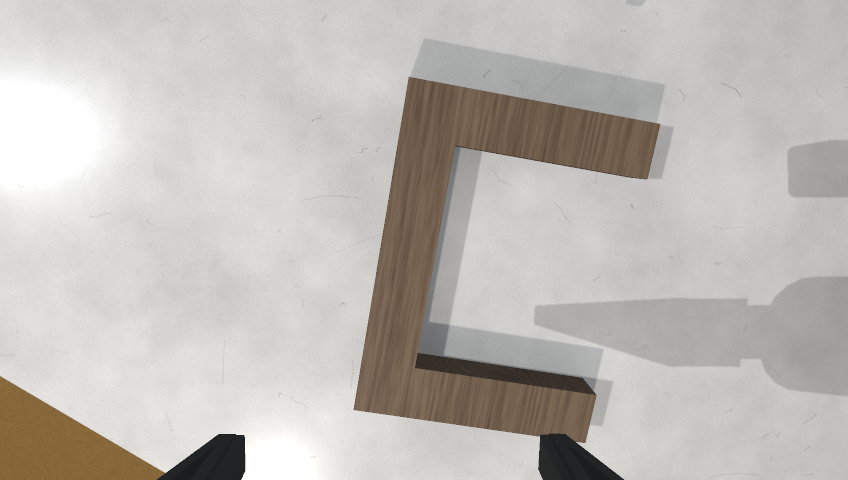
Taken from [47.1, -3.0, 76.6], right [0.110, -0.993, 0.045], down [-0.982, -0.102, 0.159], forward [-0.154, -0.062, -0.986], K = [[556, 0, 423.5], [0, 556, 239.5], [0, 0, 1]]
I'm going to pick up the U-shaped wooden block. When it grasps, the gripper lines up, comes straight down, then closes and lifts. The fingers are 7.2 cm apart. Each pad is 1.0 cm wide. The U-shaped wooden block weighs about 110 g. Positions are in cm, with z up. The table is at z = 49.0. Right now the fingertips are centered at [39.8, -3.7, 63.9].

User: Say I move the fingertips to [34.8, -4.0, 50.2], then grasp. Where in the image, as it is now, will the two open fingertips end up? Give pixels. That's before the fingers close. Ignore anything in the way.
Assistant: [320, 398] and [464, 399]

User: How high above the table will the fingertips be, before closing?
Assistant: 1.2 cm

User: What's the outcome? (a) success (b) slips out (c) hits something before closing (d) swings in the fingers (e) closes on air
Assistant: c

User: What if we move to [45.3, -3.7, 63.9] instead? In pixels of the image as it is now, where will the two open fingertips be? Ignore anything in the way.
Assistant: [260, 232] and [571, 237]

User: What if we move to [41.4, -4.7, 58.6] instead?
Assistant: [321, 327] and [534, 329]

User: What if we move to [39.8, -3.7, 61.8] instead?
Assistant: [266, 411] and [520, 411]

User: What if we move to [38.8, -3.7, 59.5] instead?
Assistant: [280, 409] and [501, 409]

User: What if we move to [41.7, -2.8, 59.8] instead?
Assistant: [257, 325] and [489, 326]

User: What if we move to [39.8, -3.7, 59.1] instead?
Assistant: [285, 374] and [503, 374]

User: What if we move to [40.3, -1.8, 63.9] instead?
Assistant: [167, 428] and [466, 427]
